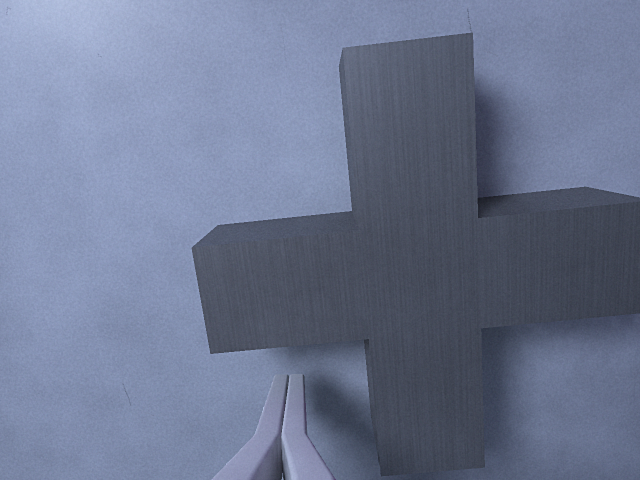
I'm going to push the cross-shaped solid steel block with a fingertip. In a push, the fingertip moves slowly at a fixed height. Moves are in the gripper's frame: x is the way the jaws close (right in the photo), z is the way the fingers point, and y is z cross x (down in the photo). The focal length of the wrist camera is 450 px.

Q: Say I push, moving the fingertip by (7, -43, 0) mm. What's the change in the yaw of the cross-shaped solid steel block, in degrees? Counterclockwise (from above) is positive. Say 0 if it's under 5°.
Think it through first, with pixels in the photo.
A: The push goes from (289, 394) to (308, 260).
In the photo, it goes mostly up.
The center of mass is at (410, 264).
The push's line passes left of the center of mass.
Pushing up, left of the center of mass, turns it clockwise.
Answer: -21
